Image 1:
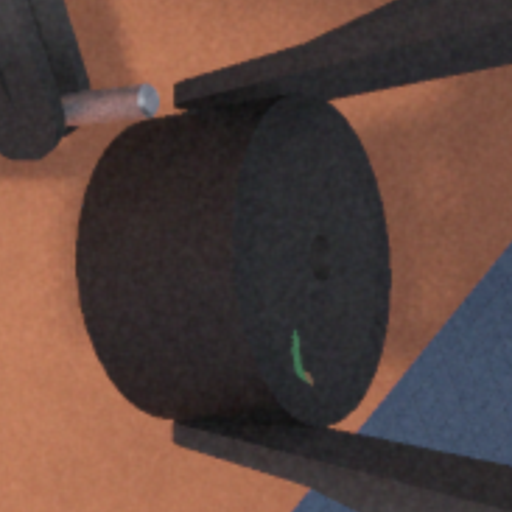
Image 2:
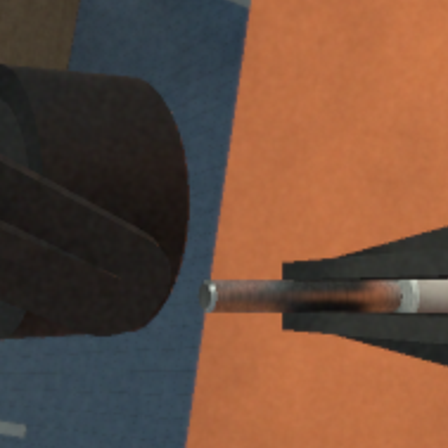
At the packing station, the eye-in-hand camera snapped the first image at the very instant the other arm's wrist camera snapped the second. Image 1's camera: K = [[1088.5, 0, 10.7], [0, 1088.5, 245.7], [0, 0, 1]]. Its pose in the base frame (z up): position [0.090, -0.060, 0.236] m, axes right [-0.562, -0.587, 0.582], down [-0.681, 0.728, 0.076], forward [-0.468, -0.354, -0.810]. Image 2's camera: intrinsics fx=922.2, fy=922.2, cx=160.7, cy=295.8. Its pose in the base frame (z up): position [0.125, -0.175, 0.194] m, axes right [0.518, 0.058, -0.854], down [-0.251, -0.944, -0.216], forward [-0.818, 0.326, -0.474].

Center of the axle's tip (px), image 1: x=151, y=100
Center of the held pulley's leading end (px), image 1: x=166, y=268
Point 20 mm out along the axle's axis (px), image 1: x=292, y=83
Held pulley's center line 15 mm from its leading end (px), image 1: x=273, y=261
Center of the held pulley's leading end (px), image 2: x=126, y=206
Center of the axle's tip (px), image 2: x=204, y=296
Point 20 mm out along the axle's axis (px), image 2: x=64, y=296
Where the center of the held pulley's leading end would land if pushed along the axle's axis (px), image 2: x=148, y=207
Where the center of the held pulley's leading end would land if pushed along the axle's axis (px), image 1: x=142, y=267
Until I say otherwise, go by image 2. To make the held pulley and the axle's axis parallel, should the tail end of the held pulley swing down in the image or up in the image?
Up
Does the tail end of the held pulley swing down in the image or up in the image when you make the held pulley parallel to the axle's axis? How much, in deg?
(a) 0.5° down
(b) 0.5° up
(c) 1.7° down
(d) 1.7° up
d
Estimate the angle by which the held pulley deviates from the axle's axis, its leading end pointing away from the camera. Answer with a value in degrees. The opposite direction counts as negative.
3.0
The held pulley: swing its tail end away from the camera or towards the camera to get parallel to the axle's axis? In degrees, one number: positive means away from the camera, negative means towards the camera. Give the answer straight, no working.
3.0
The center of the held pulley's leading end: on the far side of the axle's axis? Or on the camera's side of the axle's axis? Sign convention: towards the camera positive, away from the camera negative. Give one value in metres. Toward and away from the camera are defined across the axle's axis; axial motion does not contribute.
-0.0179
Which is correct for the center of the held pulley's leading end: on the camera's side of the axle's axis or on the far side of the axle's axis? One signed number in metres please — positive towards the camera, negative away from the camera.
-0.0179
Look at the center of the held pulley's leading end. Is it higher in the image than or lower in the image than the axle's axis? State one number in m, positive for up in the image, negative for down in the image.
0.0124
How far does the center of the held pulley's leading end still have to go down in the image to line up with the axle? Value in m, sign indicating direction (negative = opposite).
0.0124
